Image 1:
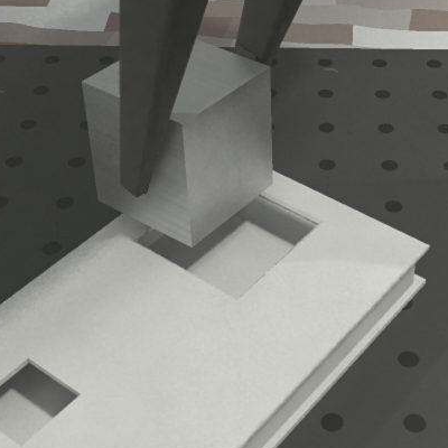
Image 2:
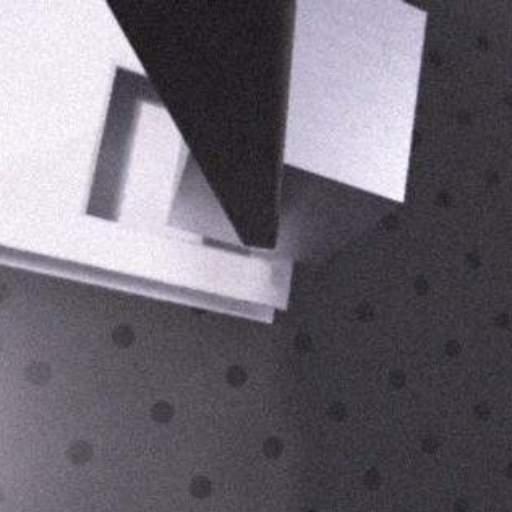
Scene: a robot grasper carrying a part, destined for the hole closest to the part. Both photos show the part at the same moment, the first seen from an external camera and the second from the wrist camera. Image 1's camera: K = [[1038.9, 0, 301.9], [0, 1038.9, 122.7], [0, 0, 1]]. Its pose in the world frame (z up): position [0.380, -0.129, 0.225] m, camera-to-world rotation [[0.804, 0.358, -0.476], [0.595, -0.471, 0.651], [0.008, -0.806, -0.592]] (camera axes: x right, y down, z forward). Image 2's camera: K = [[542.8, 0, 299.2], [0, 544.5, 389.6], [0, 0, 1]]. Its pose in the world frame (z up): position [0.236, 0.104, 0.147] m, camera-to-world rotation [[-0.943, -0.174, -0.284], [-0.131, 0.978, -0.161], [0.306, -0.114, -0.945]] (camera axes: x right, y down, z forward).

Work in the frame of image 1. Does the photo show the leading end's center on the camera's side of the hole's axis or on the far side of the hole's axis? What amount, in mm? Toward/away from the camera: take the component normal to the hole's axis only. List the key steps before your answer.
Image 1: leading end at (186, 192), hole at (227, 230)
Image 2: leading end at (256, 173), hole at (184, 160)
Let g be the gap along the axis, d the offset away from image 1's camera, and s the offset to the right in image 1
s ≈ -11.0 mm
In image 1 it looks 11.5 mm out along the axis: 0.74 g + 0.67 d + 0.02 s = 11.5
In image 2 it looks 1.9 mm out along the axis: 0.49 g - 0.62 d - 0.61 s = 1.9
Solving: g = 5.1 mm, d = 11.8 mm
Answer: 11.8 mm to the far side
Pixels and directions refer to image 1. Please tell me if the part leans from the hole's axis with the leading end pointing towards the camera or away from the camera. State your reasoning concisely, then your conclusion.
Leading end at (186, 192)
30 mm back along its center line: (179, 103)
If it were straight, that would be at (179, 107)
The difference has a component of 3.9 px away from the camera
At about 2.12 px/mm, that's 3.9 / 2.12 = 1.8 mm
Its top leans asin(1.8 / 30) = 3° that way, so its leading end points towards the camera
Answer: Towards
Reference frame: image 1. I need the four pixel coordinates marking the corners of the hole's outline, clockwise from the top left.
(134, 238), (219, 172), (318, 221), (236, 296)
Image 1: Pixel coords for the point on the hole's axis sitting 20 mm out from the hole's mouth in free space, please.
(225, 175)
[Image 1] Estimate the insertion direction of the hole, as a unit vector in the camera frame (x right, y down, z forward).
[-0.01, 0.81, 0.59]
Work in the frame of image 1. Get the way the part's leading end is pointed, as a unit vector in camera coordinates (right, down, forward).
[0.00, 0.84, 0.54]
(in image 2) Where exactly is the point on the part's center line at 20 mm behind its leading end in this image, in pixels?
(283, 128)
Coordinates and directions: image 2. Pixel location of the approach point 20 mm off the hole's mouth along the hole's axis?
(195, 107)
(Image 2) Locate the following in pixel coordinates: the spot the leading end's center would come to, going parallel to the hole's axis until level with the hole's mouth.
(251, 184)
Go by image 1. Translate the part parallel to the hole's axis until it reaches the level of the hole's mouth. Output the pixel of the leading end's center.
(187, 205)
